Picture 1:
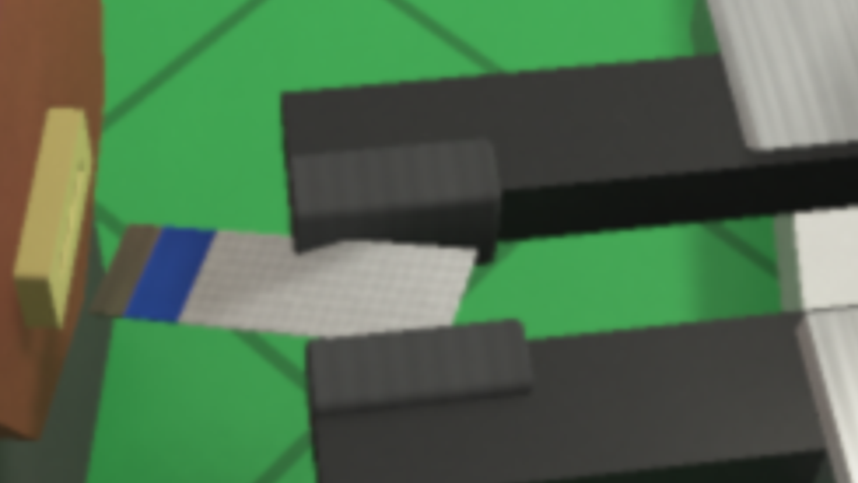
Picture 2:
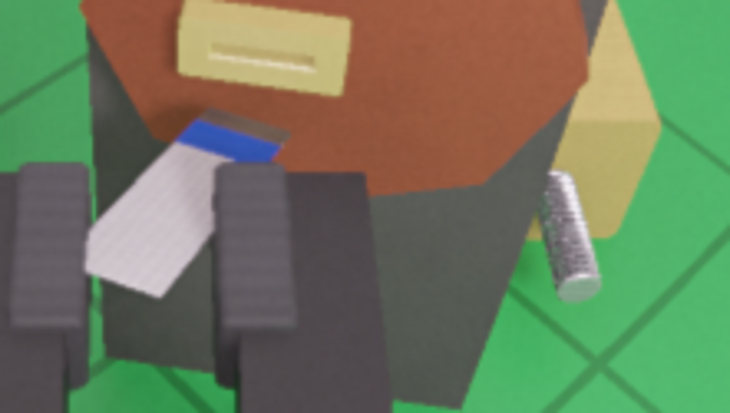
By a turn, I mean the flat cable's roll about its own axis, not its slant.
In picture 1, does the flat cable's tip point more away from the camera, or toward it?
Away
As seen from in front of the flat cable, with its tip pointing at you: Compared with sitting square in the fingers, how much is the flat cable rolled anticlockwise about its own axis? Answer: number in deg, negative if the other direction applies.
6.9
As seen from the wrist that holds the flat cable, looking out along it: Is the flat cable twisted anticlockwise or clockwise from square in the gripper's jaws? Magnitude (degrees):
Clockwise, 6.9°
